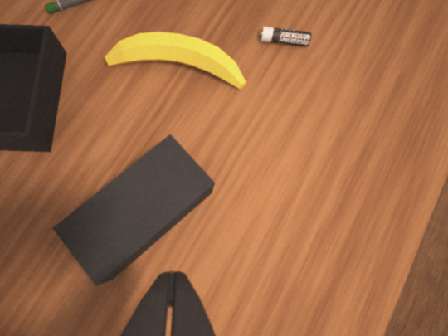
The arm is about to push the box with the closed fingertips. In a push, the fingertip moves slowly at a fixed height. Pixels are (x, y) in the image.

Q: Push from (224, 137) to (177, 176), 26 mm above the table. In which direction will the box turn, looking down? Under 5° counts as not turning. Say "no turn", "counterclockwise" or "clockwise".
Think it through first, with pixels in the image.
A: In the image, it goes mostly left.
The center of mass is at (140, 208).
The push's line passes through the center of mass.
Pushing left, through the center of mass, slides it with almost no turn.
Answer: no turn
